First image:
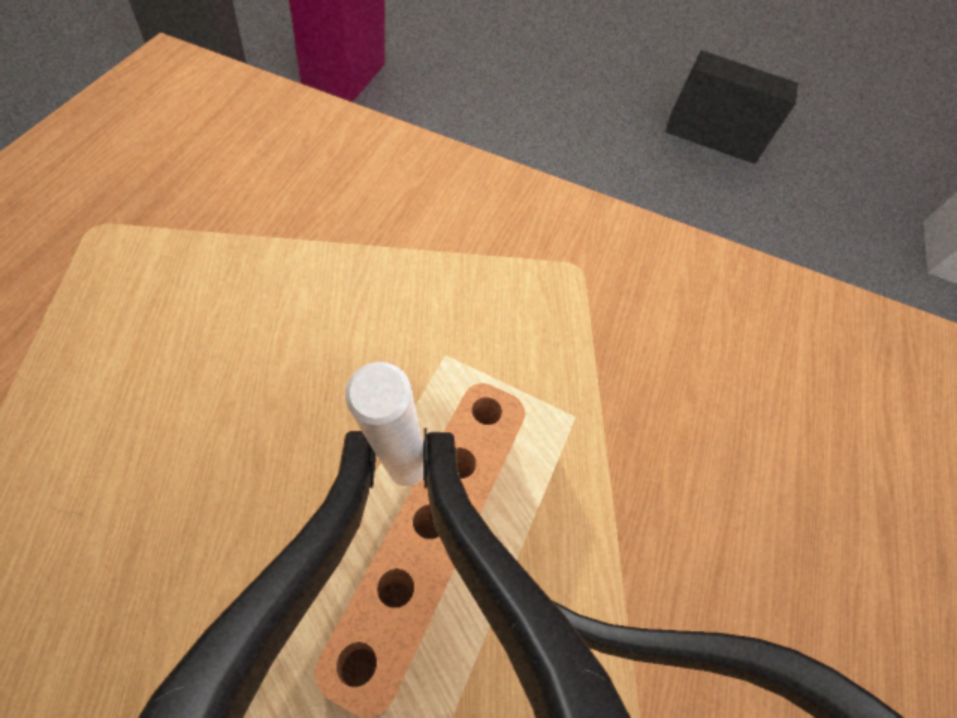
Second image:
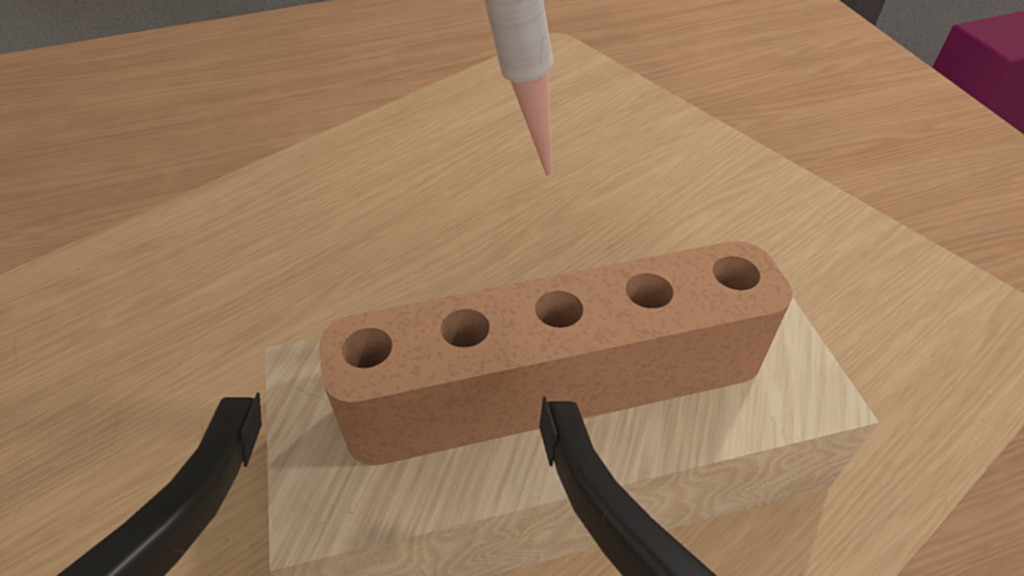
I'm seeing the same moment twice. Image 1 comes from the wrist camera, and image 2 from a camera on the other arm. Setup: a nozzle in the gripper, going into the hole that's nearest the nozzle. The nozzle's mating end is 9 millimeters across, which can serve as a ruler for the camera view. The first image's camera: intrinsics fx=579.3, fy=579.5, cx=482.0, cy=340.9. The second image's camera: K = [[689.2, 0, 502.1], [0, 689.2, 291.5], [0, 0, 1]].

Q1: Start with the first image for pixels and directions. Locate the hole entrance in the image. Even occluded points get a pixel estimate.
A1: (430, 521)
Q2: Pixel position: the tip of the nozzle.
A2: (413, 482)
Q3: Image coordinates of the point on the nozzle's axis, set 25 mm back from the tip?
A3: (408, 470)
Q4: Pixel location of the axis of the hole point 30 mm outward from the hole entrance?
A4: (434, 500)
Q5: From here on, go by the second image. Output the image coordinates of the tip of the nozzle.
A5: (548, 172)
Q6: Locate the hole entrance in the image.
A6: (559, 308)
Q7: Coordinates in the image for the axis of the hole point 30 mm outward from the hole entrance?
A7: (564, 236)
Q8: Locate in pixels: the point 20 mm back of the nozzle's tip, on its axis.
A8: (535, 108)
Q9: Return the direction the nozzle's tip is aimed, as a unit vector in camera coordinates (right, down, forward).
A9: [0.20, 0.61, 0.77]
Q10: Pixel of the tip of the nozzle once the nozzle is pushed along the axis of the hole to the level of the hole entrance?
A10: (543, 290)
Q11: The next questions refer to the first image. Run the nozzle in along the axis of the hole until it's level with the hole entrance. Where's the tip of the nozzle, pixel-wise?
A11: (410, 517)
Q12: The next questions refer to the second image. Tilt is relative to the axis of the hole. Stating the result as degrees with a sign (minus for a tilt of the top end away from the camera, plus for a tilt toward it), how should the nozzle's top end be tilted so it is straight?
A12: -4°
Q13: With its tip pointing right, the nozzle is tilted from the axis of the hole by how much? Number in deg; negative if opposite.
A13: 10
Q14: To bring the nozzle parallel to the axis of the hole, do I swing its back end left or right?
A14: Right
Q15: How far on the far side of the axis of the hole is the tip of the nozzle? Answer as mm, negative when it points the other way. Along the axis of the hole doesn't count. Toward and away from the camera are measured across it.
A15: 6.9
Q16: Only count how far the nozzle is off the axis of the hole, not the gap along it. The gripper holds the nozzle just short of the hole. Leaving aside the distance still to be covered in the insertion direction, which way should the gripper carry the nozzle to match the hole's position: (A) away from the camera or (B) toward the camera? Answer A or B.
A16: B
